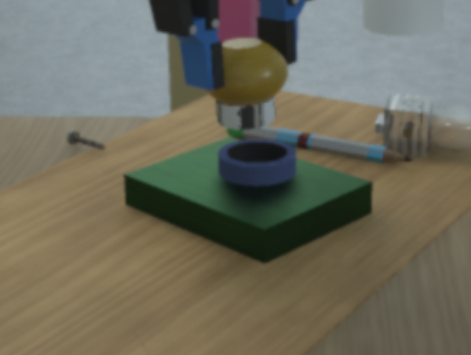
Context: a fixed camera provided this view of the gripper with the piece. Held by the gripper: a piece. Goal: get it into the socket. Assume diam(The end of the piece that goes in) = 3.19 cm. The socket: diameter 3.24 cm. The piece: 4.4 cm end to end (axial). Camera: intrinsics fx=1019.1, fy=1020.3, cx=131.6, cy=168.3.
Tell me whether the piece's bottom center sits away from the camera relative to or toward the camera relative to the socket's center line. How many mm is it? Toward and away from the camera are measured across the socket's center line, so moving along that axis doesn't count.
Hard to tell from this view: probably between 1.0 mm away and 13.0 mm away. I'd look again from closer, or from another side.
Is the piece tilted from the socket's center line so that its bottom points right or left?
right
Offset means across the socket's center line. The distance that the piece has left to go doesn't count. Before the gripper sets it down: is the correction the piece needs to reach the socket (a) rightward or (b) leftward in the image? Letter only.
a
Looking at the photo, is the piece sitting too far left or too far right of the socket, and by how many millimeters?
Too far left, 5.7 mm
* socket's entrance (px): (257, 151)
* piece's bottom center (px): (246, 120)
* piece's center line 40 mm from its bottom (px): (242, 49)
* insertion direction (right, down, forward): [0.05, 0.93, 0.36]
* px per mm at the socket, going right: 1.8
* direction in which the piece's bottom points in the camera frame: [0.09, 0.93, 0.36]
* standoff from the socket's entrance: 16.7 mm
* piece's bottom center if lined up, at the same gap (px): (256, 123)
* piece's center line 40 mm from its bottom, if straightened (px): (245, 49)
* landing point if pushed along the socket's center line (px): (246, 148)
